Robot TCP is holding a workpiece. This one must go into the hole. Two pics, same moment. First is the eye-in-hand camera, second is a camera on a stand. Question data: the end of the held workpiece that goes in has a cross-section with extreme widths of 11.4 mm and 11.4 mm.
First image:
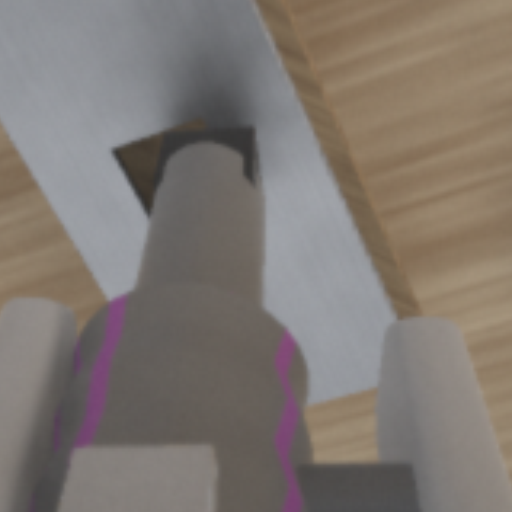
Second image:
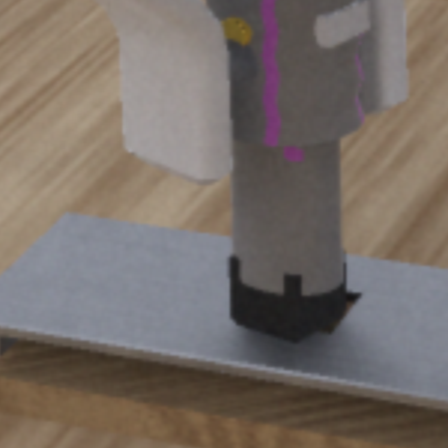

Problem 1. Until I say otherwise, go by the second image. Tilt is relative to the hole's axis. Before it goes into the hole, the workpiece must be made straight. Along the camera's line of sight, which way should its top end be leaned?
Toward the camera
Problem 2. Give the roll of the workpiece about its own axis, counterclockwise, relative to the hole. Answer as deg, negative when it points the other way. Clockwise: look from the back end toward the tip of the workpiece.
-16
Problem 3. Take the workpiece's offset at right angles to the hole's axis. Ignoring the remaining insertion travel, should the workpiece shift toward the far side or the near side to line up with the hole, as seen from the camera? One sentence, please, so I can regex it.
It should shift toward the far side.
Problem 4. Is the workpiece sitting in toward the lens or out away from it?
in
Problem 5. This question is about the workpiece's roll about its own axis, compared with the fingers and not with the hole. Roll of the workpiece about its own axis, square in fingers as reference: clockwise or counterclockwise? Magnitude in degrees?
counterclockwise, 9°
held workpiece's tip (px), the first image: x=216, y=161
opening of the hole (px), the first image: x=176, y=173
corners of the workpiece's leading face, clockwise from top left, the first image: x=171, y=131, x=250, y=125, x=260, y=191, x=182, y=196
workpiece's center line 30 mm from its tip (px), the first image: x=189, y=383
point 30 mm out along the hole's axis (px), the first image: x=143, y=391
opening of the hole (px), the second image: x=303, y=306
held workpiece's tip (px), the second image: x=288, y=321
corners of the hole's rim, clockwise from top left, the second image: x=276, y=280, x=363, y=293, x=331, y=334, x=242, y=319
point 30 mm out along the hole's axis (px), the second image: x=296, y=104
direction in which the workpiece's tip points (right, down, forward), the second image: [0.03, 0.98, 0.18]
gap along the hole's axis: 0.4 mm
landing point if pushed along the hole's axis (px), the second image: x=288, y=324
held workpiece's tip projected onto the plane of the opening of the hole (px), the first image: x=216, y=159
